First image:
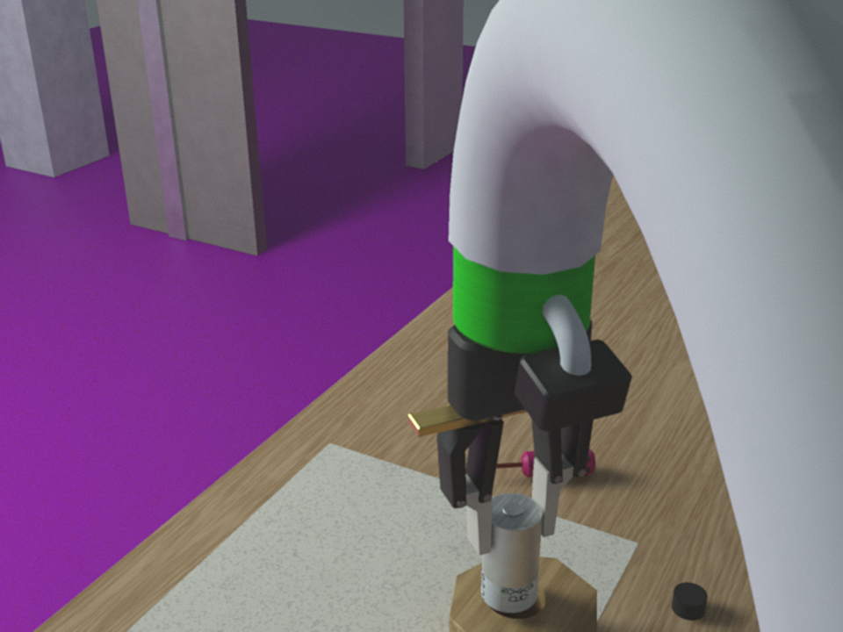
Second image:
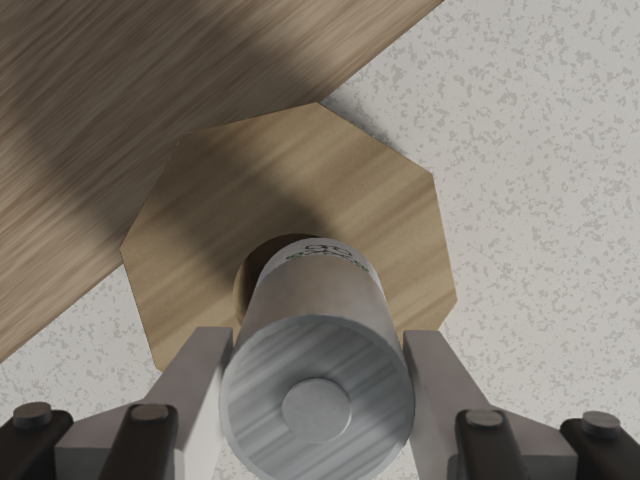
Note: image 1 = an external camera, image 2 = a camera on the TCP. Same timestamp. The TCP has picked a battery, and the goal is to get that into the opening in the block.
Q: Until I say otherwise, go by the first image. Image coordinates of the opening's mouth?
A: (515, 597)
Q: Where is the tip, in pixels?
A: (509, 592)
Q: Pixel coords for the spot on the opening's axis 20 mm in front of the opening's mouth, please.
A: (516, 571)
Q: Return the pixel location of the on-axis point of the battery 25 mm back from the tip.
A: (510, 560)
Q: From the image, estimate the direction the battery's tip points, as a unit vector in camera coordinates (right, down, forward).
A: [0.01, 0.88, 0.47]
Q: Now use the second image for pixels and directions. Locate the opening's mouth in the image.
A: (298, 298)
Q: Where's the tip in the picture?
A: (318, 299)
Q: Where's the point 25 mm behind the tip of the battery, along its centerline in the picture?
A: (318, 333)
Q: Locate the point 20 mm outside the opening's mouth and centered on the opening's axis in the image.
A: (295, 322)
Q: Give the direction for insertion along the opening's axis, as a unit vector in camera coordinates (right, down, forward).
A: [0.00, -0.21, 0.98]
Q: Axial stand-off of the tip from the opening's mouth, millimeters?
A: 7 mm
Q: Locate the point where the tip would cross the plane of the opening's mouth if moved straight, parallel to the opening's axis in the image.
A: (318, 292)
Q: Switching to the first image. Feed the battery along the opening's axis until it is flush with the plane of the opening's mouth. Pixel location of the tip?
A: (508, 601)
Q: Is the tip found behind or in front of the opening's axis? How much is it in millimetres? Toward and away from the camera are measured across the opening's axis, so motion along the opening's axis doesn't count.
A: 4 mm in front
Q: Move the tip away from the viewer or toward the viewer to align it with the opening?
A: Away
